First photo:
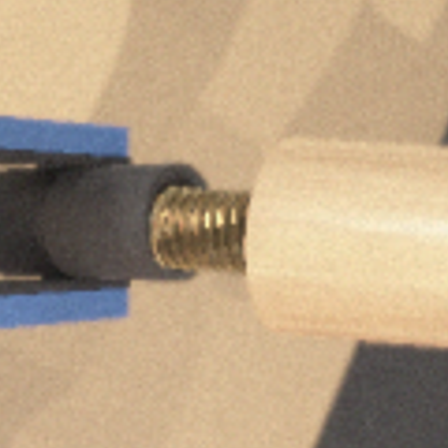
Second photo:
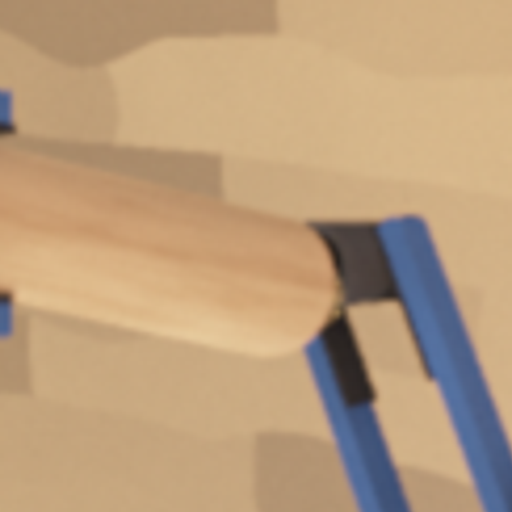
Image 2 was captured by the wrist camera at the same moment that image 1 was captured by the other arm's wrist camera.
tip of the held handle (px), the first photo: (168, 227)
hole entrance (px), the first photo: (181, 222)
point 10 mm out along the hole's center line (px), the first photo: (248, 222)
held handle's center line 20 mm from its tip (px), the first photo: (324, 238)
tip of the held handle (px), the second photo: (316, 296)
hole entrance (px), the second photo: (309, 265)
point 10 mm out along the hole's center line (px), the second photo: (279, 266)
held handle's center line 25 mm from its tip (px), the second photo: (237, 278)
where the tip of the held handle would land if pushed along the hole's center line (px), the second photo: (323, 296)
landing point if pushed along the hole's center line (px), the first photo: (153, 227)
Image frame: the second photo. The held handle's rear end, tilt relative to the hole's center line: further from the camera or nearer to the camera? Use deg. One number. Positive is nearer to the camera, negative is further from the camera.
1
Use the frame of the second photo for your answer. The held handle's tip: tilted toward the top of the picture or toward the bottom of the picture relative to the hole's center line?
down
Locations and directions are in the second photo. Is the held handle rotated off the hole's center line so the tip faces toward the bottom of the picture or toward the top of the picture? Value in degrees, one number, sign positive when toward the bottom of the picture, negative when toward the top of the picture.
9
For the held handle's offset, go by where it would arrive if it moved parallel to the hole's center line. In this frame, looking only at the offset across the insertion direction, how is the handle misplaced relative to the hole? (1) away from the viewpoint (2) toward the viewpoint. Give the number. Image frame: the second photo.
2
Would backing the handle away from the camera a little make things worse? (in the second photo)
No
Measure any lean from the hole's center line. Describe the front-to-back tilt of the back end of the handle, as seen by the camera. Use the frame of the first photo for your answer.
Leaning away from the camera
